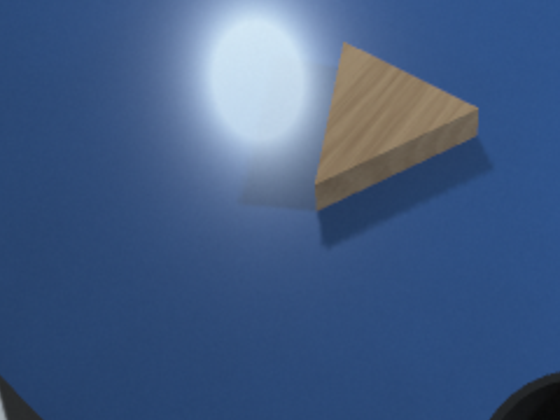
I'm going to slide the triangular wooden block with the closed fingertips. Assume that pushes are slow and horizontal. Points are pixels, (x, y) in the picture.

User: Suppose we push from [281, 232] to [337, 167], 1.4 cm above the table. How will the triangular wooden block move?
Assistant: It slides along with almost no turn.
